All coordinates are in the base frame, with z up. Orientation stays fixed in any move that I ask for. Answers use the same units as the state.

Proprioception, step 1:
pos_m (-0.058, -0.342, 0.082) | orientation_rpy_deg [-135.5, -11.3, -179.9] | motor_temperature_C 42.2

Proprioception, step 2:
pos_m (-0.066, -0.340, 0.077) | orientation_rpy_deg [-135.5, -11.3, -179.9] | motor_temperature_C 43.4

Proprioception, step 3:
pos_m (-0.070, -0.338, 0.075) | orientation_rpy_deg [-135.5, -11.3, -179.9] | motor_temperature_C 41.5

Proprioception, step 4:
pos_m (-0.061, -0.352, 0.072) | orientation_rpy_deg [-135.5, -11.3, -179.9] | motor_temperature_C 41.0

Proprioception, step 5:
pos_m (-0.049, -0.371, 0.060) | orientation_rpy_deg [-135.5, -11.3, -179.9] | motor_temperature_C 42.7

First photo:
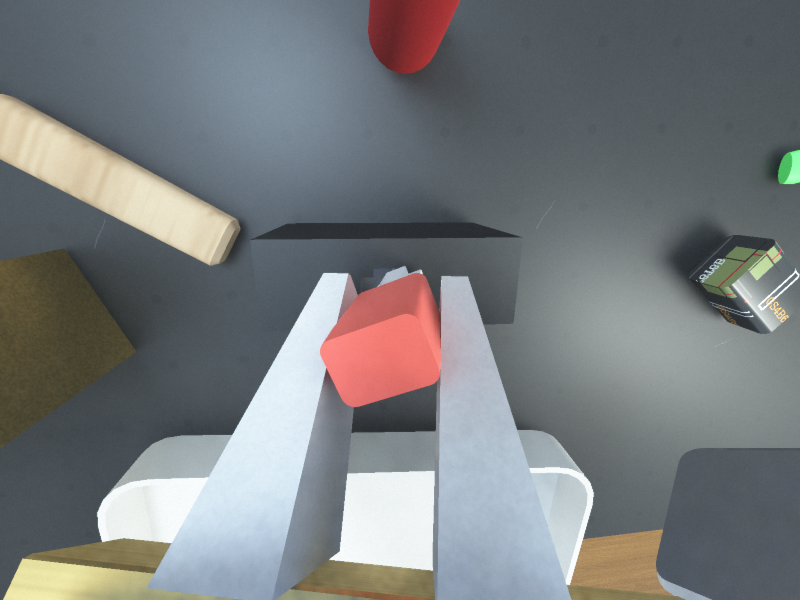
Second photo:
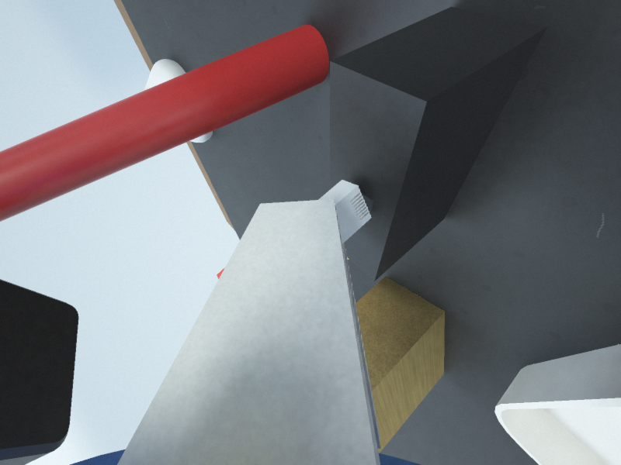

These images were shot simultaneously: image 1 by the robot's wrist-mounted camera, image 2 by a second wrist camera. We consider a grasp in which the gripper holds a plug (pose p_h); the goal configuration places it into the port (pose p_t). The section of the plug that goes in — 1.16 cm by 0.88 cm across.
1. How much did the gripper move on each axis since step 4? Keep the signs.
(0.012, -0.019, -0.012)
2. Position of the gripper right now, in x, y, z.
(-0.049, -0.371, 0.060)
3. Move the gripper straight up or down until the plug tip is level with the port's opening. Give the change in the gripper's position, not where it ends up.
(0.000, 0.000, -0.001)
